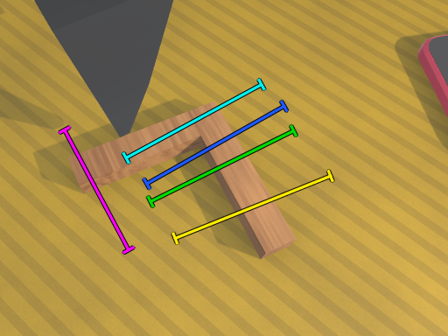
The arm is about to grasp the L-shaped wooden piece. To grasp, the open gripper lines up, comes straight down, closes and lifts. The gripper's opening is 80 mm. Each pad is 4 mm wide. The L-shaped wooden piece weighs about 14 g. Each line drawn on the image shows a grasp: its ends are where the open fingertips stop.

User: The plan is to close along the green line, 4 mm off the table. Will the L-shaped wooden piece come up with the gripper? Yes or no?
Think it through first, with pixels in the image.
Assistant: Open fingertips: (150, 201) and (293, 130)
Way in: clear.
The fingers overlap it by 7 mm from their tips.
Width at the pads: 14 mm
Once gripped, the pads press on it head-on.
Weight: about 14 g
Center of mass: (191, 165), 17 mm horizontally from the middle of where it's gripped
The pads can hold that.
Answer: Yes
